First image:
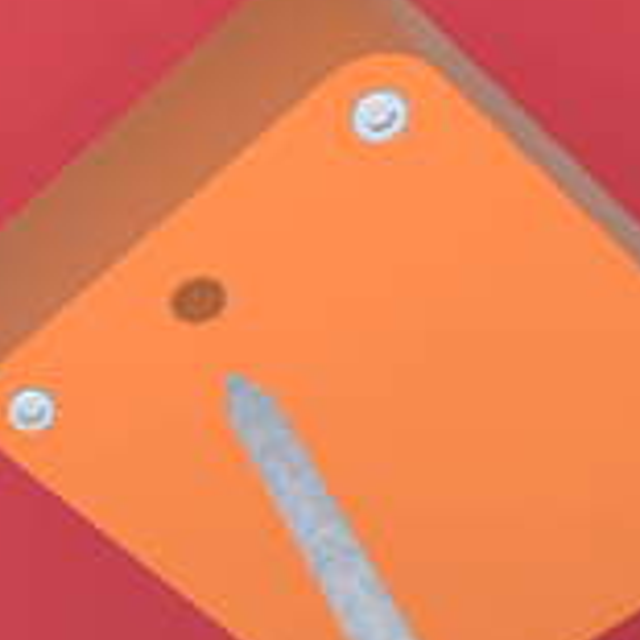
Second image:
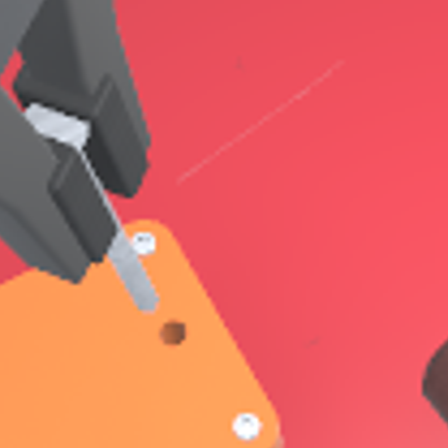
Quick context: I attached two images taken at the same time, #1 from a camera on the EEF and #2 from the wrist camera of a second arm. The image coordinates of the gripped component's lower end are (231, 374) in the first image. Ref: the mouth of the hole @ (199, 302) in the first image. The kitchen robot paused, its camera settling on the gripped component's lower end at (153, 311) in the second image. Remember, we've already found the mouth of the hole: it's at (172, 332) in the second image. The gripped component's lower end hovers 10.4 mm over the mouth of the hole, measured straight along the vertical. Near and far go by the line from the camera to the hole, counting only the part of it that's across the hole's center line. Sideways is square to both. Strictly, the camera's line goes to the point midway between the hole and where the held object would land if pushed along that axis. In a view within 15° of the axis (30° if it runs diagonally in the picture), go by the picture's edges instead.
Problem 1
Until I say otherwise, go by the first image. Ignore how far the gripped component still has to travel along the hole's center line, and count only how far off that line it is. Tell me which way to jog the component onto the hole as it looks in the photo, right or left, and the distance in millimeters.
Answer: Left, 1.0 millimeters
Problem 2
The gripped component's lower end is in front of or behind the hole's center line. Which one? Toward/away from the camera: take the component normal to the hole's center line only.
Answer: Behind
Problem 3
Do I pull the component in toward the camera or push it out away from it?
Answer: Pull it in toward the camera, 2.0 mm.
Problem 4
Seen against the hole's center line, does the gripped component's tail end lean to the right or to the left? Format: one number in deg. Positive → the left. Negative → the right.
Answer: -8
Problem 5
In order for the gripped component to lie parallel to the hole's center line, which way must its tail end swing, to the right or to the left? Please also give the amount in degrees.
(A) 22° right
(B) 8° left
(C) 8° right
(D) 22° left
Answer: B
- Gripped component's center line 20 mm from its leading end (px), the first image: (302, 501)
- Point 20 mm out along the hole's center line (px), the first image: (229, 417)
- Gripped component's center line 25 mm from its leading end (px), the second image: (124, 259)
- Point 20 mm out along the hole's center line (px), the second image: (157, 280)
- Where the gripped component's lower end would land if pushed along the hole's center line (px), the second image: (161, 338)
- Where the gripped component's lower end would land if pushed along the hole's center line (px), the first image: (215, 317)
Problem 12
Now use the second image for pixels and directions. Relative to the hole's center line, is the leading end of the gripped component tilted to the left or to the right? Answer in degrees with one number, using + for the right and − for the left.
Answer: 4
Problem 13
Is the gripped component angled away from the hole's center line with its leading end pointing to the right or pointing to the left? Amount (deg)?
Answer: 4° right
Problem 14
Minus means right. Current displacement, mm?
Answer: 2.2 mm
